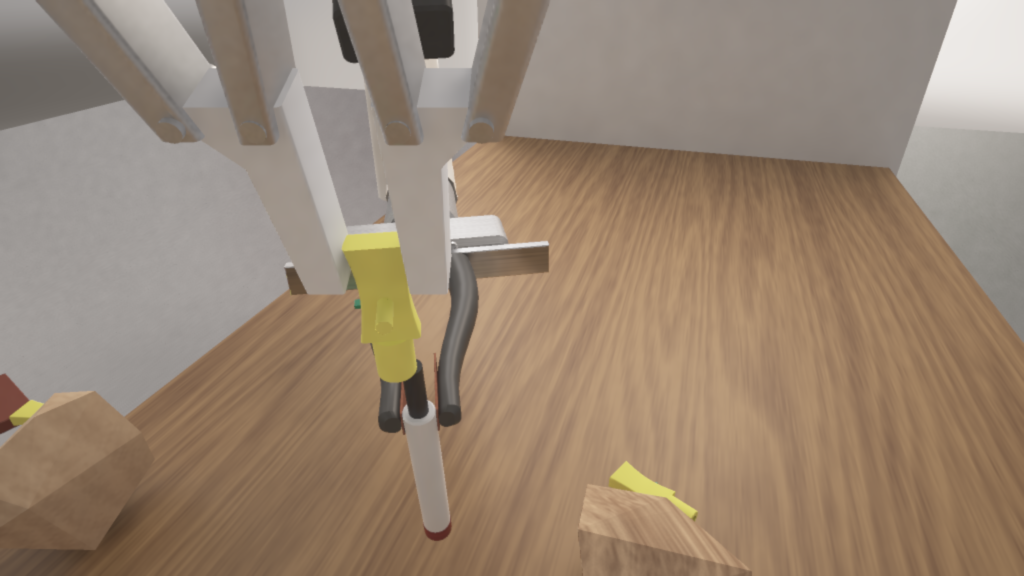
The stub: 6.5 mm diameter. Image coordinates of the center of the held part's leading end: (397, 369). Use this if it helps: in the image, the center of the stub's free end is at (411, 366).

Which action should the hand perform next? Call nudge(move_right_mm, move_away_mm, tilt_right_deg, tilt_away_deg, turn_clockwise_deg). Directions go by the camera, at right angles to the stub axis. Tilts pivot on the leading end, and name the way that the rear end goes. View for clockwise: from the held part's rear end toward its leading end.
nudge(4.1, 0.4, -1, -3, 0)
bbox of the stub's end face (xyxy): [400, 358, 422, 374]
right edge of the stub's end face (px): (422, 364)
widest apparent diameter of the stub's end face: 22 px
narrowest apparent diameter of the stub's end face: 16 px
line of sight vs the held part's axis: 46°
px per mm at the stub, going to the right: 3.4
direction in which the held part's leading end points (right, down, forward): [0.00, 0.80, 0.60]
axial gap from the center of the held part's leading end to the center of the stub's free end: 0.4 mm
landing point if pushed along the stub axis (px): (397, 370)
